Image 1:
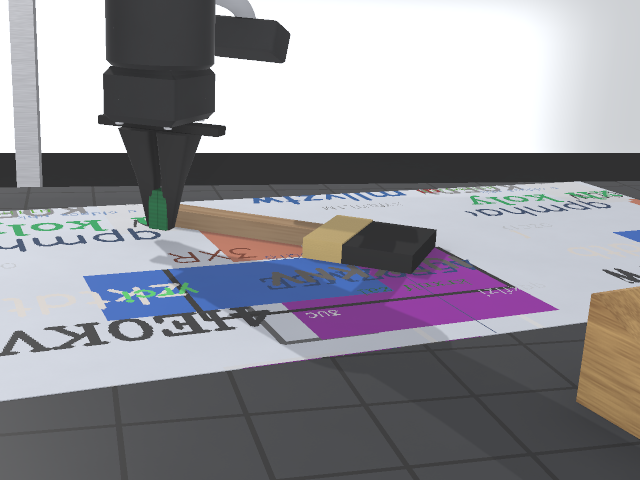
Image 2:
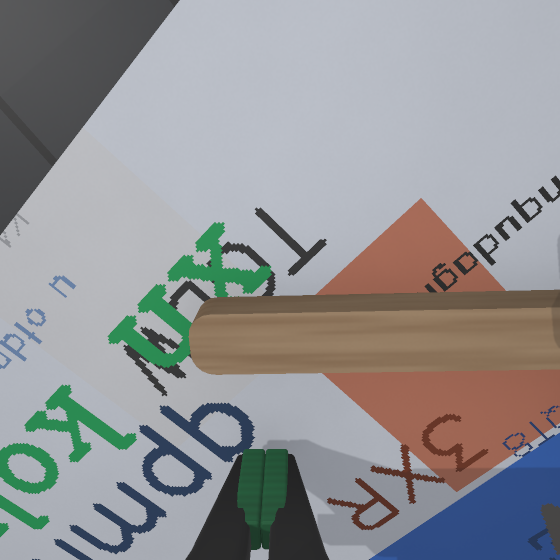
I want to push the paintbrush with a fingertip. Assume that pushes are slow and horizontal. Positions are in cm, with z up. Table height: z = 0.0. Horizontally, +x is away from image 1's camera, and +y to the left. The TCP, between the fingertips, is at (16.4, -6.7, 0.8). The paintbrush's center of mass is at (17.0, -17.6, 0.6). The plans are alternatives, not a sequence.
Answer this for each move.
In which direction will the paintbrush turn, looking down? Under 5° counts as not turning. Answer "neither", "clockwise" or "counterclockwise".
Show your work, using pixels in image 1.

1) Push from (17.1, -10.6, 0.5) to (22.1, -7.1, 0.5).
Center of mass: (326, 236)
Path: (222, 233) to (180, 212)
Looking along the push, its line passes 5.6 cm left of the center of mass.
Pushing on the left turns it clockwise.
Answer: clockwise

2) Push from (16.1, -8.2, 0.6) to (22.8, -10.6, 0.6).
Center of mass: (326, 236)
Path: (183, 233) to (230, 210)
Looking along the push, its line passes 8.5 cm left of the center of mass.
Pushing on the left turns it clockwise.
Answer: clockwise
